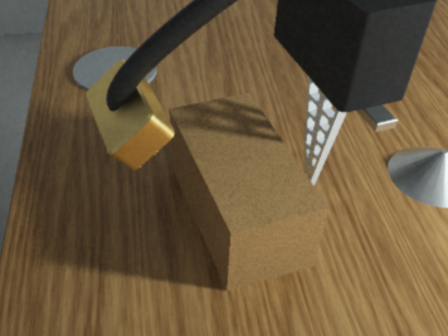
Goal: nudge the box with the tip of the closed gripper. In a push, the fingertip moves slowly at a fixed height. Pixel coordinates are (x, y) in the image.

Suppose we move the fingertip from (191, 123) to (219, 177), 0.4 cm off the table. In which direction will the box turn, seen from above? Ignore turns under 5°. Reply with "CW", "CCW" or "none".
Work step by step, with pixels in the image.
In the image, it goes mostly down.
The center of mass is at (238, 185). Projected to the push's height, it's at (237, 209).
The push's line passes through the center of mass.
Pushing down, through the center of mass, slides it with almost no turn.
Answer: none
